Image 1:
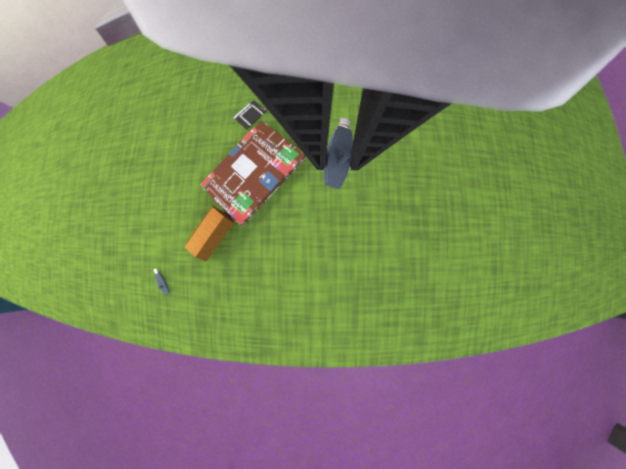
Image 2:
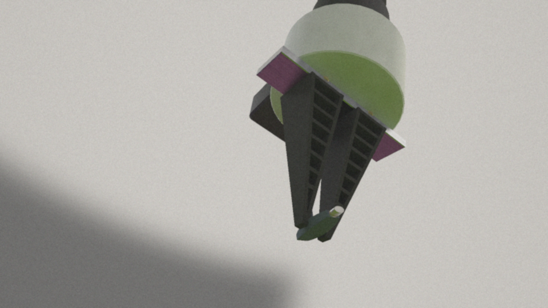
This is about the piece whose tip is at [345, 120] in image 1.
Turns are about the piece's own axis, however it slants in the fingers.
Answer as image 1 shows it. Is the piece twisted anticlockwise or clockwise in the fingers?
Clockwise
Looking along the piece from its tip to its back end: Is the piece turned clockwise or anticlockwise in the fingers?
Anticlockwise
